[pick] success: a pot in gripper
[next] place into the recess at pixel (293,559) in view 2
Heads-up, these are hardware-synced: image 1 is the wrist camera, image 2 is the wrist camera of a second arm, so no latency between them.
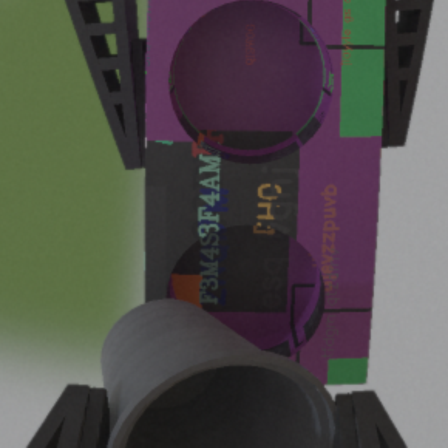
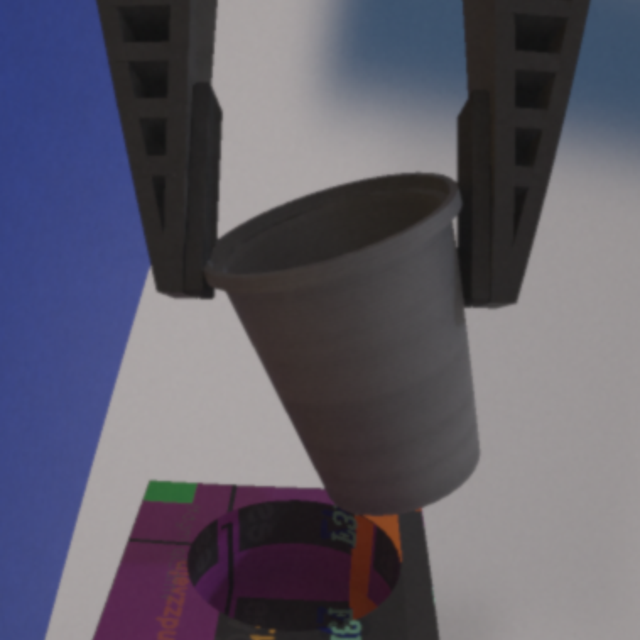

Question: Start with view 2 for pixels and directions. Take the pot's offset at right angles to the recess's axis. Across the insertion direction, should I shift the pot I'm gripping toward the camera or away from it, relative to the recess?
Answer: I should shift it toward the camera.

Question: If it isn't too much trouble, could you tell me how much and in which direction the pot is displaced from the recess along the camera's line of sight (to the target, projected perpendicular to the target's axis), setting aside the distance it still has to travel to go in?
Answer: 8 mm away from the camera

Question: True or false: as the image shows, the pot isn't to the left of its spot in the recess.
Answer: True

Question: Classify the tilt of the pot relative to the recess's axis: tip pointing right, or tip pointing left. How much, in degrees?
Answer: 18° right

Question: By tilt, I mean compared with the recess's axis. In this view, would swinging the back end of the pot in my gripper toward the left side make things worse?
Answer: Yes

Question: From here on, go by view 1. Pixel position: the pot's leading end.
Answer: [163, 356]

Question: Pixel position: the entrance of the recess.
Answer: [246, 300]

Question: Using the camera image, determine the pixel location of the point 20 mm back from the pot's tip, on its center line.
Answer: [193, 404]

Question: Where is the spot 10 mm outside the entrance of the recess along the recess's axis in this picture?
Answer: [247, 318]

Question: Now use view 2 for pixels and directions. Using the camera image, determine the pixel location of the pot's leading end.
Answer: [402, 466]

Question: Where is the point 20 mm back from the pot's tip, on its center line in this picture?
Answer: [366, 346]

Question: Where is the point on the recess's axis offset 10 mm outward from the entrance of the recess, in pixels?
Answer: [295, 503]

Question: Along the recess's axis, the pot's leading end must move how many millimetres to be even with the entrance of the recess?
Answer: 12 mm

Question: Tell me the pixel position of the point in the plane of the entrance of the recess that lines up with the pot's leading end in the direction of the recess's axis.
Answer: [395, 532]

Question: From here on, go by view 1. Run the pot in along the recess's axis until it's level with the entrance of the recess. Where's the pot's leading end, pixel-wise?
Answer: [167, 331]

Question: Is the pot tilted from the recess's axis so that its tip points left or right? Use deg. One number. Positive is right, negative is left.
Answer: -18
